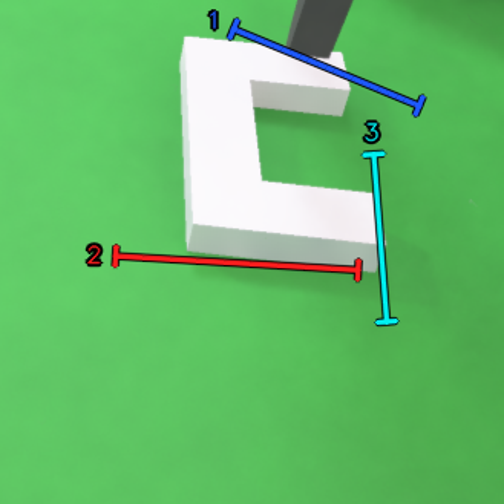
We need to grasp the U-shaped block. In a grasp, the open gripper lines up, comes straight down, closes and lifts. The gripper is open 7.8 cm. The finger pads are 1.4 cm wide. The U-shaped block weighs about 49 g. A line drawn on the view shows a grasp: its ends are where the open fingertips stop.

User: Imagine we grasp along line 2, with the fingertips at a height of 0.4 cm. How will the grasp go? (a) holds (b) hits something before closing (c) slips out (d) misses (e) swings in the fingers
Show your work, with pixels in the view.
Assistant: Open fingertips: (115, 256) and (358, 270)
Way in: a finger hits the U-shaped block at (360, 240).
Answer: b
